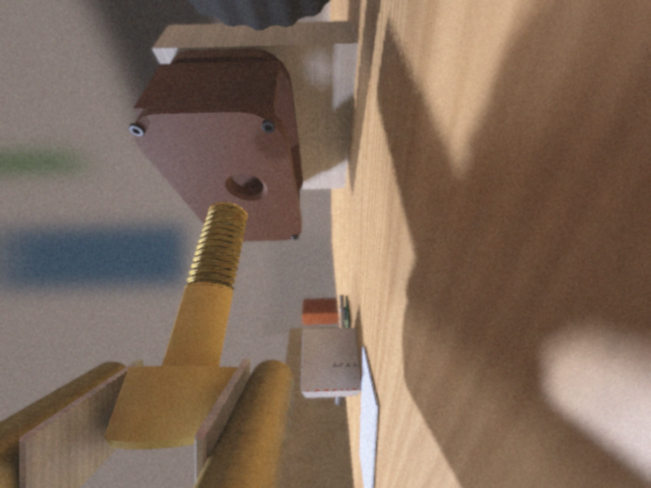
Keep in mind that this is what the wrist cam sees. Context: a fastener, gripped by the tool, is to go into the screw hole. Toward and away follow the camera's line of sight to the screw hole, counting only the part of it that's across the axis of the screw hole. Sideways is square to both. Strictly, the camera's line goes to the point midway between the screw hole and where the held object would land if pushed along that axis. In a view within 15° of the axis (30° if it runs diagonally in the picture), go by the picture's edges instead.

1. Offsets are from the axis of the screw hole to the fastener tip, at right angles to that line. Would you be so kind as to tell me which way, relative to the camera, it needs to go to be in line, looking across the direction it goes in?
Away from the camera
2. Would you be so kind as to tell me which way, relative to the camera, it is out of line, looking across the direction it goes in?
Toward the camera
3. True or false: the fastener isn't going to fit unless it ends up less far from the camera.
False
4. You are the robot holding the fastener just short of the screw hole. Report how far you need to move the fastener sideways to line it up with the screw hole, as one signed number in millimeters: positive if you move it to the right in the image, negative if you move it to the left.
+5 mm
